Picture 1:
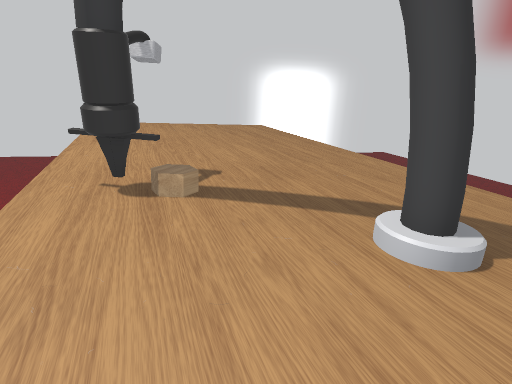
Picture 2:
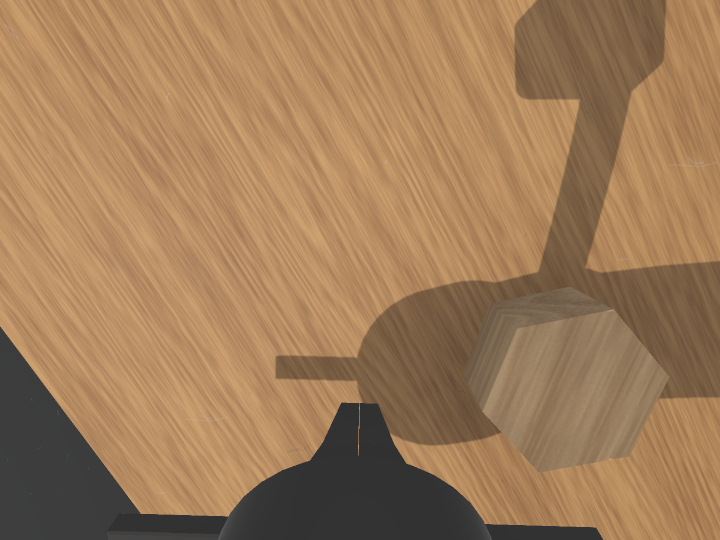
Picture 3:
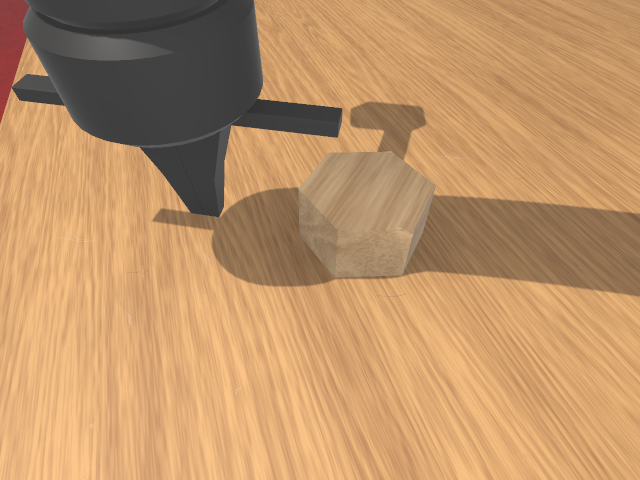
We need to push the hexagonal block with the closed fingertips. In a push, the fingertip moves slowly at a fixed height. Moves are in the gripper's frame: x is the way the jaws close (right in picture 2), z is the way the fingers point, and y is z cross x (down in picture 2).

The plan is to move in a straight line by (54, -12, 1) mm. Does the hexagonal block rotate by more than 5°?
No
